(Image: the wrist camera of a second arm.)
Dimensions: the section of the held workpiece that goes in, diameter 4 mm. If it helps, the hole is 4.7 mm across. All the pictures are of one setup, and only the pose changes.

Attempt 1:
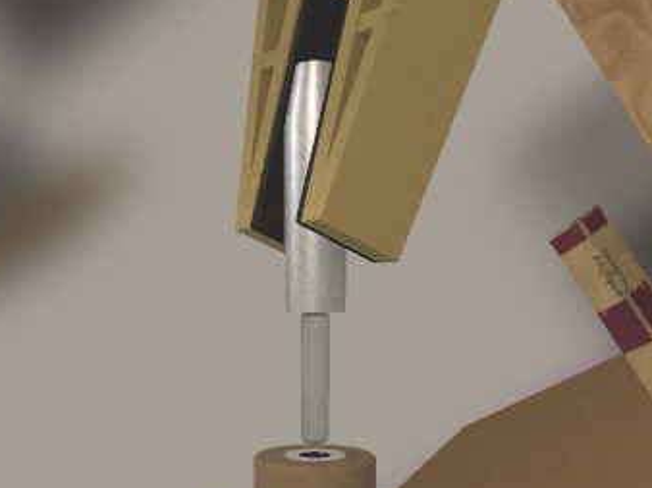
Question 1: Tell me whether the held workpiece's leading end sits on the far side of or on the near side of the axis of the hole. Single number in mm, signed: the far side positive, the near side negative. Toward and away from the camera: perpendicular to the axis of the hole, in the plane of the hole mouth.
0.0
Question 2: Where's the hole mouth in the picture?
(315, 454)
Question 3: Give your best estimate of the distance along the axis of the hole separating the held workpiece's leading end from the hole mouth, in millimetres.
1.8 mm

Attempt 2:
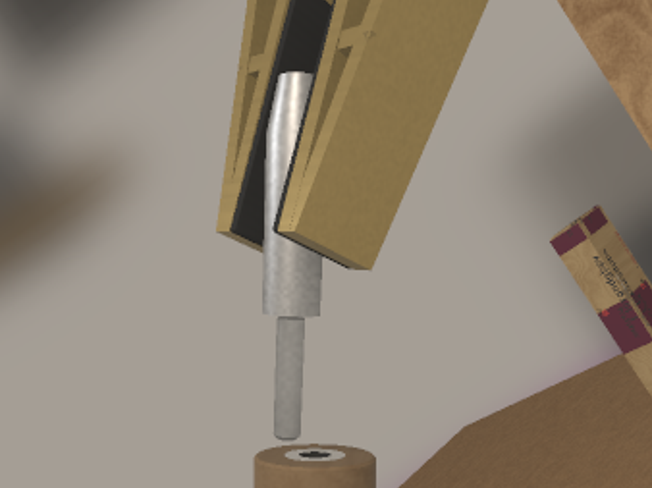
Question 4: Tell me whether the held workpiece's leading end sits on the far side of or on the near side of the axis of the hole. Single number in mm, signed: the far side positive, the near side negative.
5.0
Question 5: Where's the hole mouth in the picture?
(315, 454)
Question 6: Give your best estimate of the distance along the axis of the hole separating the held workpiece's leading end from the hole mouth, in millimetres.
1.4 mm

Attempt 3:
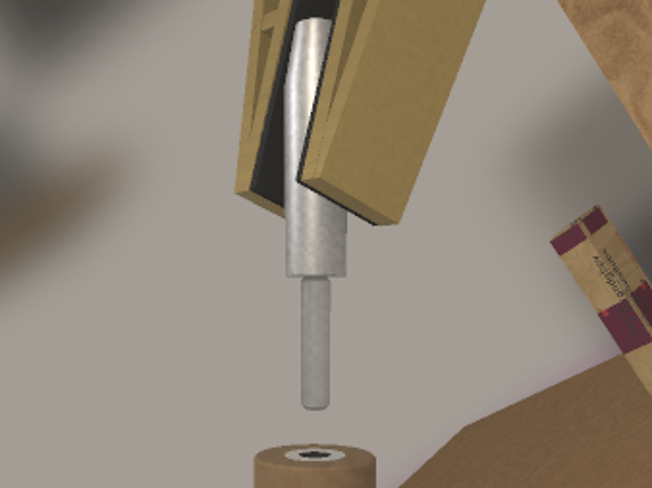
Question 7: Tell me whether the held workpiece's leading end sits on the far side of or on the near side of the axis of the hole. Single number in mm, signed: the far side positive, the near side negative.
0.0
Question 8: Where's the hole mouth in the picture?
(315, 454)
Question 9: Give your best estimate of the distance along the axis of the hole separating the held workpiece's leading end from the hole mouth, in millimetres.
6.5 mm

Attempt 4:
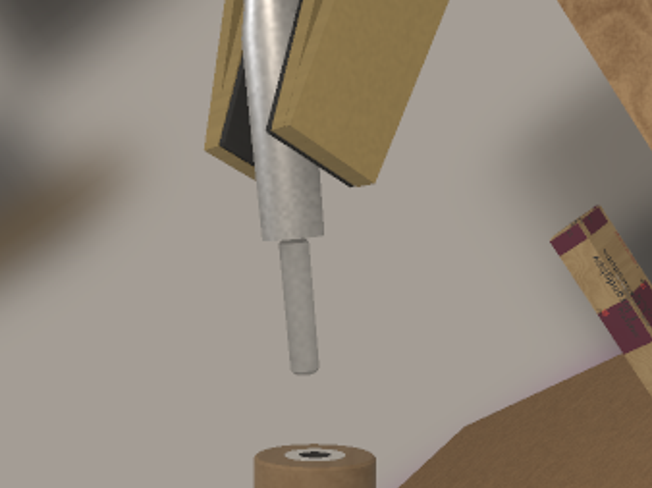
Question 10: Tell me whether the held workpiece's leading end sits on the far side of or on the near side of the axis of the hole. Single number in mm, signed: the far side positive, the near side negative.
0.6
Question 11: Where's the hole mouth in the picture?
(315, 454)
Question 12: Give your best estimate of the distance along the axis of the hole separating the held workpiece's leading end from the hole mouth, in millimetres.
11.5 mm
